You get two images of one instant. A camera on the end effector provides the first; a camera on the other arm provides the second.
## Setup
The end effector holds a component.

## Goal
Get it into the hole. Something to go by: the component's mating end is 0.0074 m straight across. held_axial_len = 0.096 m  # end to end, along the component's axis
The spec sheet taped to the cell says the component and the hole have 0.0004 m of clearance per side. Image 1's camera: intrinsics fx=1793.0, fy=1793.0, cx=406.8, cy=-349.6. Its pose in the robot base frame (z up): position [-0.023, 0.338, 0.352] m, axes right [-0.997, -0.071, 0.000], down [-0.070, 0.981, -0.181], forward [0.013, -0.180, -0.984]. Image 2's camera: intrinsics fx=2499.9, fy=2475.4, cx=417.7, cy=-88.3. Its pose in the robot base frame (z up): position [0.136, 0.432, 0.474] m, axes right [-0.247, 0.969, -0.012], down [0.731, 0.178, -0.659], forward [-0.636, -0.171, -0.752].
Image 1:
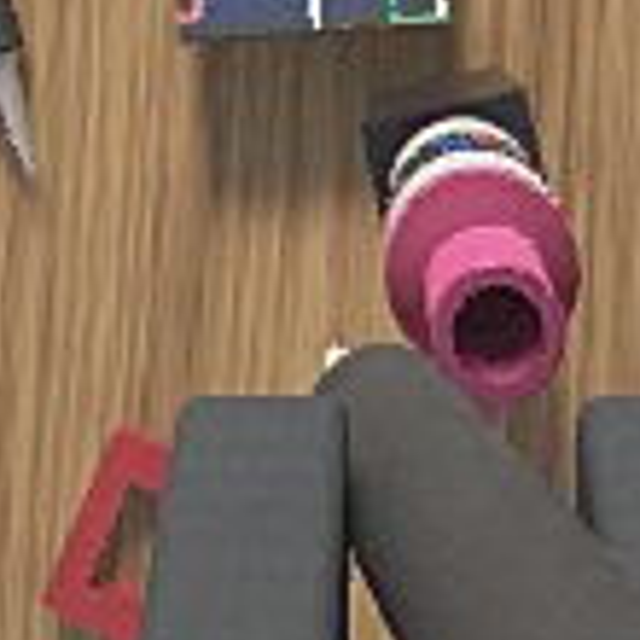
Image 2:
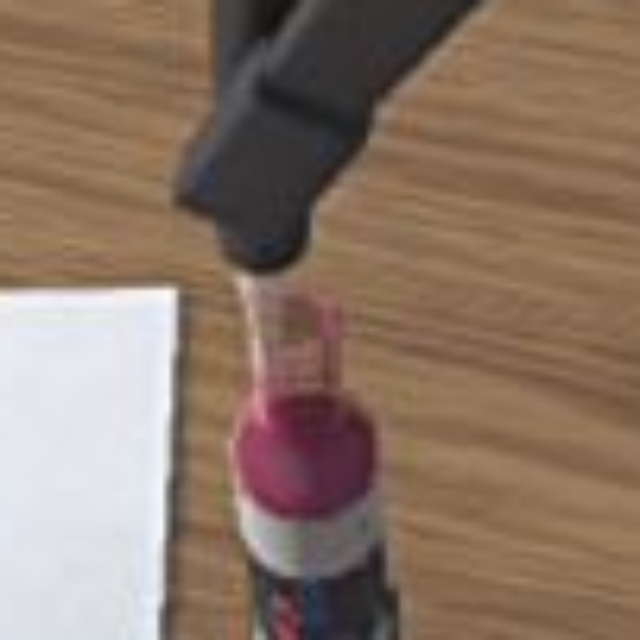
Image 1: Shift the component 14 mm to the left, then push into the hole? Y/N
No. That move goes the wrong way. Tilt the component's back end 10 degrees to the left, pivoting on its tip. Move the component 14 mm to the right. Then guide it straight in.
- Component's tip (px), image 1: [335, 357]
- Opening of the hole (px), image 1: [498, 333]
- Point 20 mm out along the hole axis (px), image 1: [511, 383]
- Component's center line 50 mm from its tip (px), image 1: [460, 541]
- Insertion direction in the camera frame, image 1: [0.00, 0.18, 0.98]
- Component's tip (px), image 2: [266, 369]
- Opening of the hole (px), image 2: [293, 320]
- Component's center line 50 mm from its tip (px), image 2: [259, 84]
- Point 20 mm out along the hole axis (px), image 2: [286, 237]
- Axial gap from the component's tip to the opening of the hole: 10 mm
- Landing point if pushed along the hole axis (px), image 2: [270, 410]
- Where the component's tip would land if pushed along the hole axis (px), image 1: [339, 332]
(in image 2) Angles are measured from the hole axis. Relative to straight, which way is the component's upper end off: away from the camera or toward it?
Its upper end is off away from the camera.
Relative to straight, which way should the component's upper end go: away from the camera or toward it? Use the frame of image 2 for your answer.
Its upper end should go toward the camera.
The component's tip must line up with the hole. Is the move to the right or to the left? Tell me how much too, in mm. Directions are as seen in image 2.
Right, 4 mm
